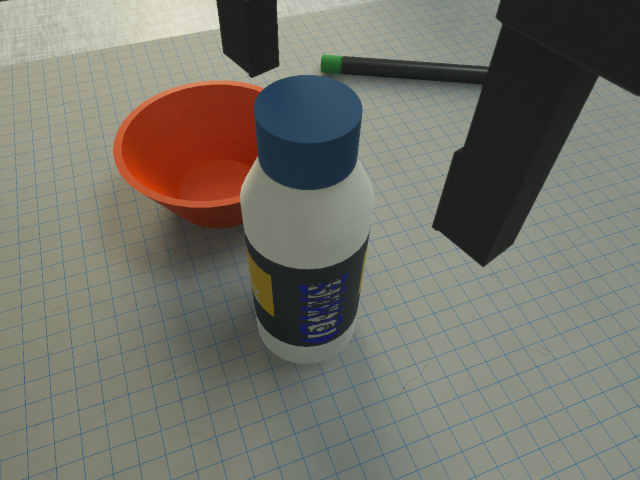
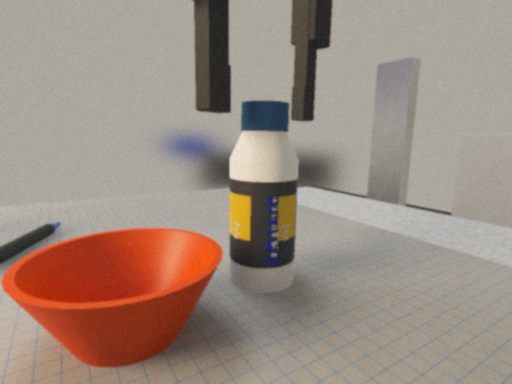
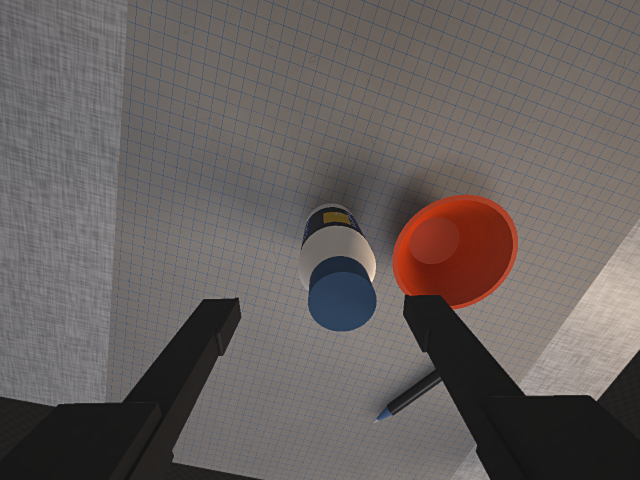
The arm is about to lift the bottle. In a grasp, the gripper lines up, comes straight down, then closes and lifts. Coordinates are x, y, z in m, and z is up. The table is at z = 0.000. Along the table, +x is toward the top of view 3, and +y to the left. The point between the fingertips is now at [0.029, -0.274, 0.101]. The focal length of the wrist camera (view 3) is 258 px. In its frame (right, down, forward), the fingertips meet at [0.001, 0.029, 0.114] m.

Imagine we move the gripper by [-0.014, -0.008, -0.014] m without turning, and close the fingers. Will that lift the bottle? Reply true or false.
false

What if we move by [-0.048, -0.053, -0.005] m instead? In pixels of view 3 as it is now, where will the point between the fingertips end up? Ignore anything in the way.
[424, 380]

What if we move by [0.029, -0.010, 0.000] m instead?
[346, 244]

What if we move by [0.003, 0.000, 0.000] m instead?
[321, 299]

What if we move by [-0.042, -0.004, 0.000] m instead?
[330, 379]
